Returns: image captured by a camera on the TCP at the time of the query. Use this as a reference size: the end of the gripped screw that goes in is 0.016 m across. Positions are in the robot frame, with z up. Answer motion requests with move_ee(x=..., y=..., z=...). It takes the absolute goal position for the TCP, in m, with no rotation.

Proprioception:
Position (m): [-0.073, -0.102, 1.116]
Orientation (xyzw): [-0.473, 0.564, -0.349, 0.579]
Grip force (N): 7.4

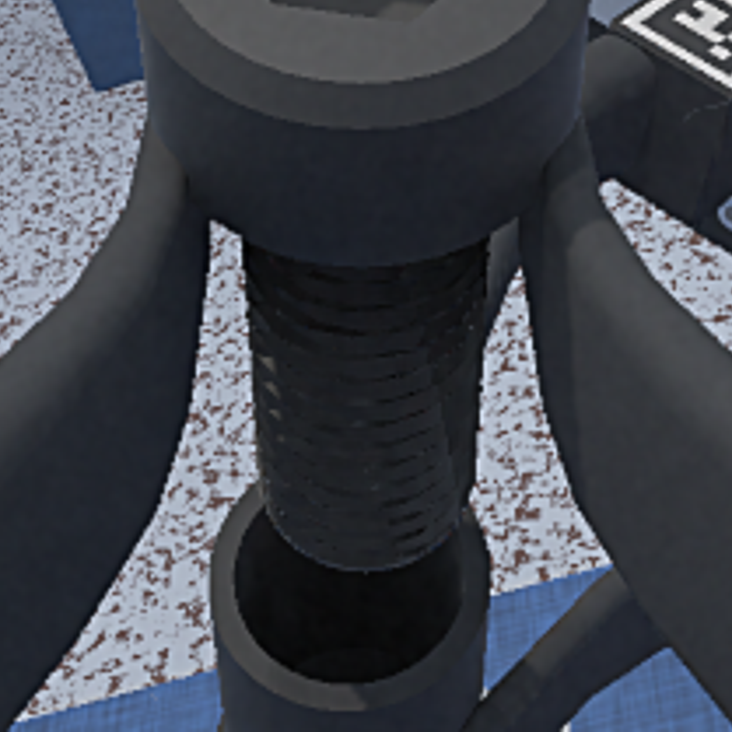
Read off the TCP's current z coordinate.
1.116
